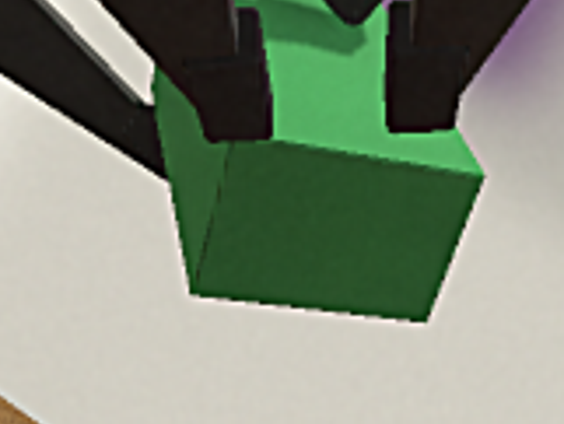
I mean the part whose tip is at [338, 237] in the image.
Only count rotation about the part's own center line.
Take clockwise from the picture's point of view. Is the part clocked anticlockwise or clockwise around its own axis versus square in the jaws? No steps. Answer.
Anticlockwise
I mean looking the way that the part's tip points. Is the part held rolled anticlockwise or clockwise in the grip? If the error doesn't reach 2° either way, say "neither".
Clockwise
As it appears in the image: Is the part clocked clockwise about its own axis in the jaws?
No
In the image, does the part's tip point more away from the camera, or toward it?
Toward
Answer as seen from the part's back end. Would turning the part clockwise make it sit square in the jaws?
No
